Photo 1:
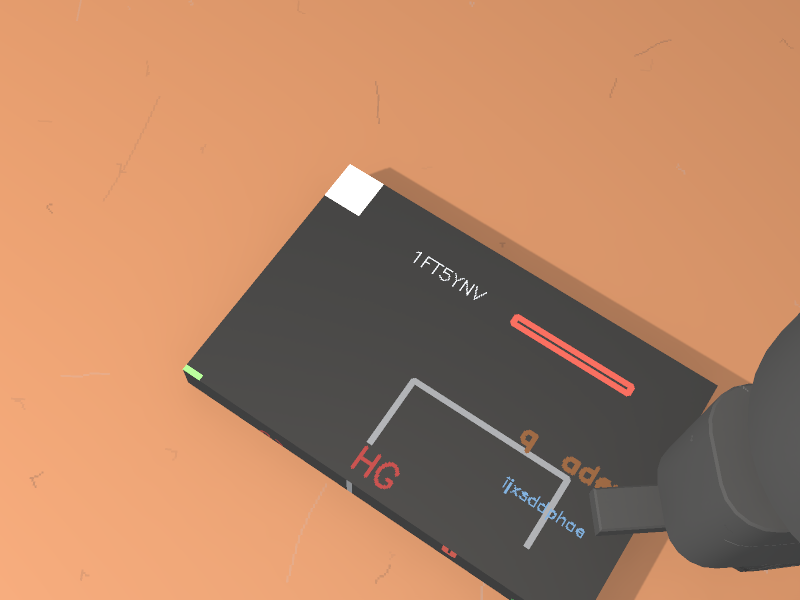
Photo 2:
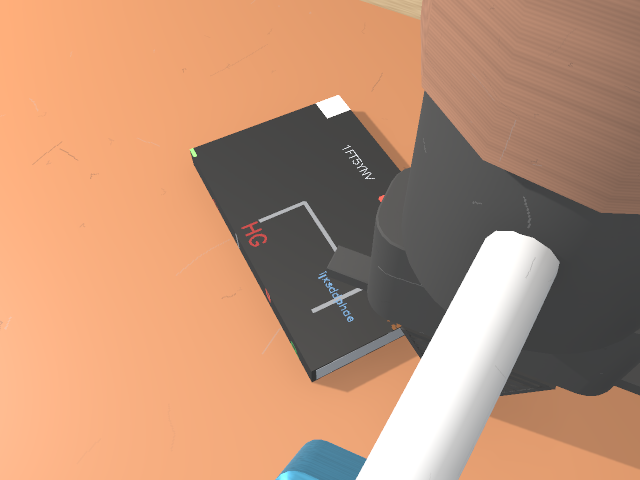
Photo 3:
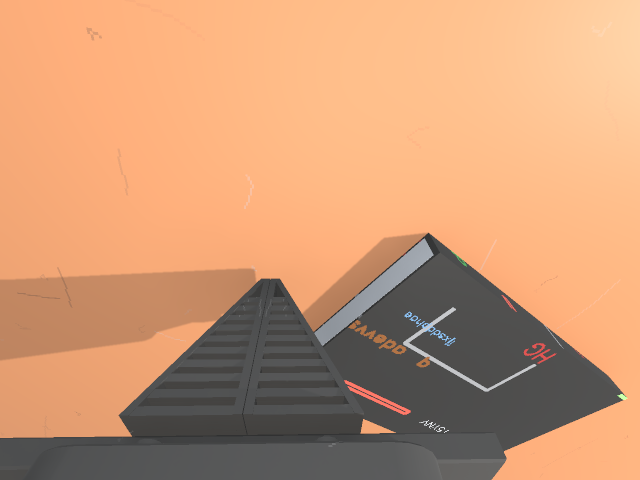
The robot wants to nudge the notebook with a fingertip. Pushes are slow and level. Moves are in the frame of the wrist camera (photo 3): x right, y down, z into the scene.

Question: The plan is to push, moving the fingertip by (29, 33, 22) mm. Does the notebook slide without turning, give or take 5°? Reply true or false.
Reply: false

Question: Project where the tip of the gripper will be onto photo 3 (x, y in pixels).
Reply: (349, 364)

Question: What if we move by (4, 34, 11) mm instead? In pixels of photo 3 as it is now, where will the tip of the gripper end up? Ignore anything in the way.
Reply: (285, 380)
